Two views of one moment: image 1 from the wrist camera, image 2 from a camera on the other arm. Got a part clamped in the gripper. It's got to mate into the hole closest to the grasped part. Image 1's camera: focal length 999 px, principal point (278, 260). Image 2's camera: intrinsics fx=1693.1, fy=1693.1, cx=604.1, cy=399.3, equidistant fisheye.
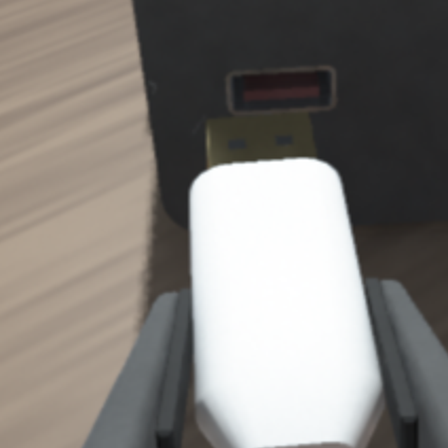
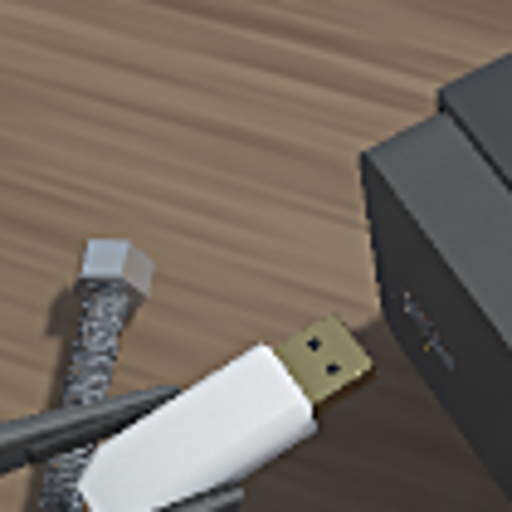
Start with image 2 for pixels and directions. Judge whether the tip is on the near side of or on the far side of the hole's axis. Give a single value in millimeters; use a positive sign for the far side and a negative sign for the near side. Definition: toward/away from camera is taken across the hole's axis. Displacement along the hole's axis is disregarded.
0
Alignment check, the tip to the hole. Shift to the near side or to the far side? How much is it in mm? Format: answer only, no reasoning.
0 mm
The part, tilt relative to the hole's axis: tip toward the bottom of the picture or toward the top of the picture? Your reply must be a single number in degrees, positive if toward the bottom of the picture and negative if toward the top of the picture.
-3.0
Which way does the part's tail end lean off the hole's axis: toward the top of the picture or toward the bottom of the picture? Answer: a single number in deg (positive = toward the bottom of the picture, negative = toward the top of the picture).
3.0
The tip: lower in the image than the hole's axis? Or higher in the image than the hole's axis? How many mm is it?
Higher, 3 mm
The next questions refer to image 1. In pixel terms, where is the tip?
(258, 130)
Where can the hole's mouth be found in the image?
(281, 90)
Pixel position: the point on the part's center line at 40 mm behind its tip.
(288, 389)
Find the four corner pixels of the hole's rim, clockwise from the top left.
(229, 75), (331, 69), (332, 106), (232, 111)
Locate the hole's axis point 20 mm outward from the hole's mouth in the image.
(288, 183)
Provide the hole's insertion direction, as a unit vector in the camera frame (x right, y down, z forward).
[-0.04, -0.64, 0.77]
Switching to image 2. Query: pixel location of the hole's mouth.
(427, 329)
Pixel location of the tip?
(356, 344)
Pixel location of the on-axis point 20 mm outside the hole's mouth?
(316, 391)
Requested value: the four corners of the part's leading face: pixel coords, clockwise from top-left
(334, 310), (375, 365), (378, 378), (337, 324)
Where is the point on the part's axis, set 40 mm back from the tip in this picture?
(137, 483)
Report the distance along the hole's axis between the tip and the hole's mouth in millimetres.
11 mm
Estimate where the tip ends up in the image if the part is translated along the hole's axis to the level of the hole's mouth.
(416, 311)
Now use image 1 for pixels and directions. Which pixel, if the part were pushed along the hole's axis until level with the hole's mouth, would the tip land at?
(256, 82)
